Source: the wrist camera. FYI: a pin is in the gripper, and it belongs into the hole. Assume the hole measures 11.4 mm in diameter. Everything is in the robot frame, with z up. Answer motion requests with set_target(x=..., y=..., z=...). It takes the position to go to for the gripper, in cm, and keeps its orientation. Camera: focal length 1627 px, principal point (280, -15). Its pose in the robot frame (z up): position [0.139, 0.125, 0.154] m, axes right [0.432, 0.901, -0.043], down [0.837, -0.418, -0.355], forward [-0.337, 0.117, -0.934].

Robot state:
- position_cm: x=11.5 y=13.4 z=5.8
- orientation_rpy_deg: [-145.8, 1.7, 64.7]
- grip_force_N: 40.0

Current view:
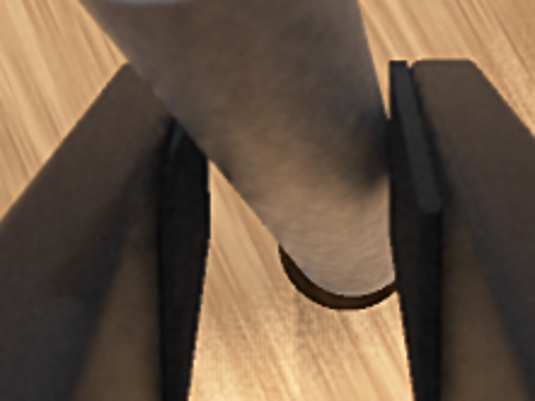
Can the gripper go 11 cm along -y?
set_target(x=11.5, y=2.4, z=5.8)
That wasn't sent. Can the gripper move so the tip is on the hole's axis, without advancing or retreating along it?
set_target(x=11.5, y=13.4, z=5.8)
